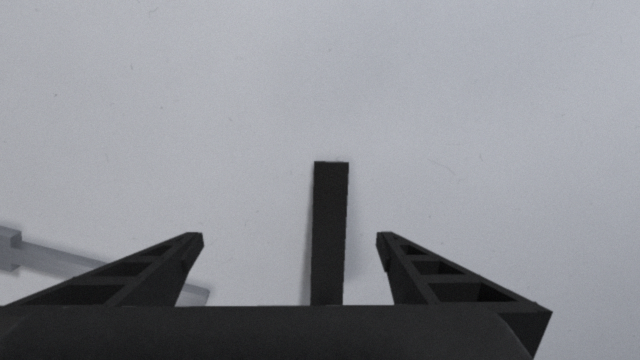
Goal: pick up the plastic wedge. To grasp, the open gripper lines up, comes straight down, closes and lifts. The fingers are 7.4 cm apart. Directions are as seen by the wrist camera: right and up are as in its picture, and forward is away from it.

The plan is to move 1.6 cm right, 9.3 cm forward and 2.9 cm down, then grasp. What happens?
It's held firmly, and lifts cleanly.

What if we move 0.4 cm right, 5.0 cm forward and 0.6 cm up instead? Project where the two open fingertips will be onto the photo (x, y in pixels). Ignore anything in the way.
(244, 211) and (367, 211)

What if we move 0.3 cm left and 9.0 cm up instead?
(196, 28) and (368, 30)

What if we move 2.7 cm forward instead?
(224, 228) and (366, 228)

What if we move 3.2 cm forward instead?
(227, 226) and (364, 226)
